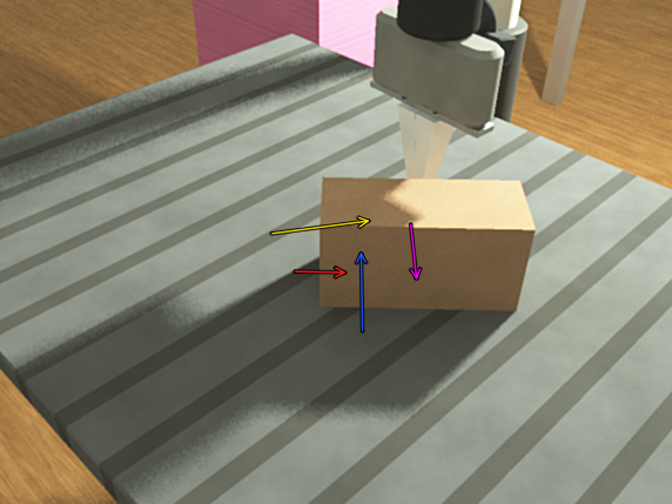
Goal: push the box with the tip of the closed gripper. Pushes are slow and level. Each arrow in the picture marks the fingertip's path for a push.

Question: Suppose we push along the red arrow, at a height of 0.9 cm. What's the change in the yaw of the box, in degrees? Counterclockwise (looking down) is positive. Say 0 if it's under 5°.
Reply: 0
